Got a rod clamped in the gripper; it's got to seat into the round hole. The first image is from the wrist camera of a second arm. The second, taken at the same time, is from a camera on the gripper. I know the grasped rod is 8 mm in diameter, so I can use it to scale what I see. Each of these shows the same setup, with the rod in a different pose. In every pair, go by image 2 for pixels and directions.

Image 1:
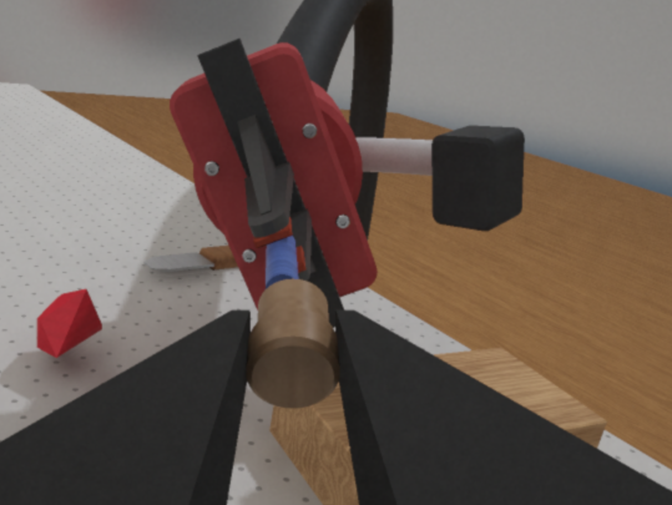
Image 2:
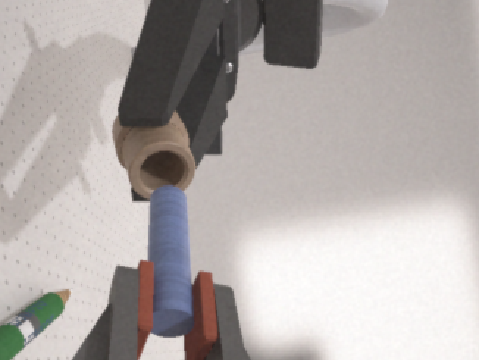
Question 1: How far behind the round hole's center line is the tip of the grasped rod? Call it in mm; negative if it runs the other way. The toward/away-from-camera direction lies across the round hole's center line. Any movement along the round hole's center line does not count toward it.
2.3
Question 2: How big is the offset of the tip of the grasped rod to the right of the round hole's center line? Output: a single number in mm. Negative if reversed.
-1.0
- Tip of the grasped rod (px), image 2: (168, 200)
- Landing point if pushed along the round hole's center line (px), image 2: (161, 182)

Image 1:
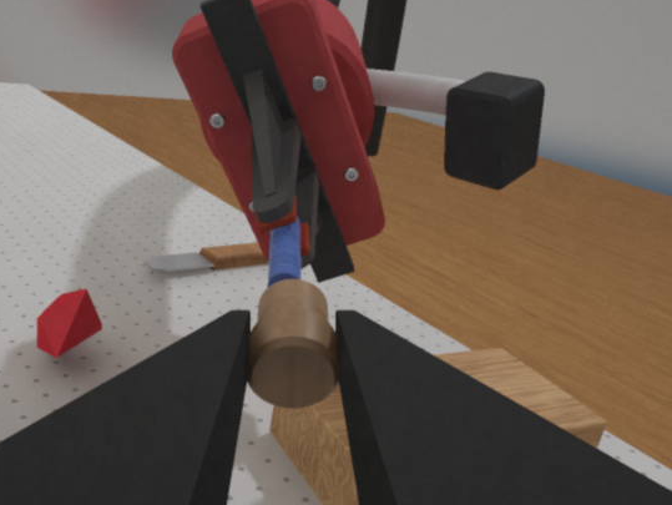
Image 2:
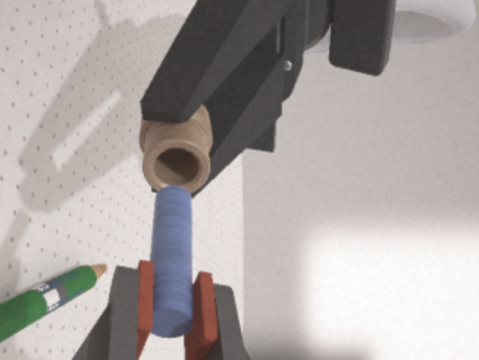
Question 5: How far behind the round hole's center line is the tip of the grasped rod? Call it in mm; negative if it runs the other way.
2.1
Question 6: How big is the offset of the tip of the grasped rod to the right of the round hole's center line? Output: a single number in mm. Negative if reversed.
-0.7
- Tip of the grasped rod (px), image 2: (173, 200)
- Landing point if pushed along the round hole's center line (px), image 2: (173, 176)

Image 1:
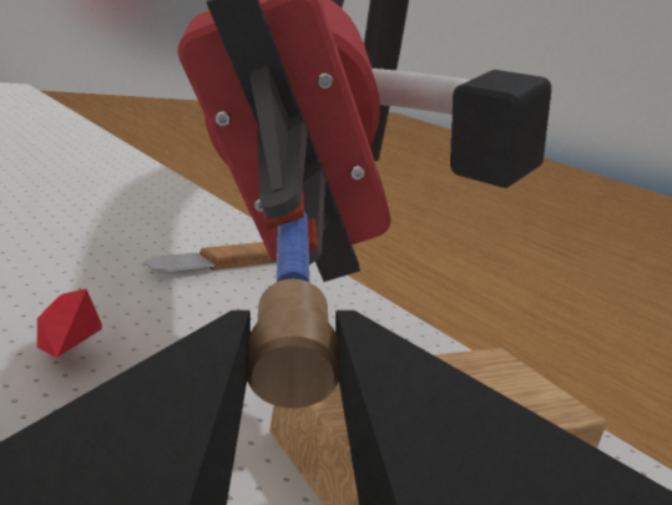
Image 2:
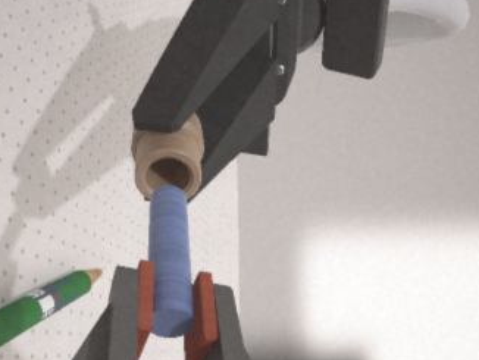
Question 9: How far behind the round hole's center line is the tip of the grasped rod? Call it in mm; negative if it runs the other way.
0.0
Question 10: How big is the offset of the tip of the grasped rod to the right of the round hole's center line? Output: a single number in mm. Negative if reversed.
0.0
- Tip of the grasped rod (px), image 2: (168, 200)
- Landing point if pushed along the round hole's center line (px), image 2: (167, 178)
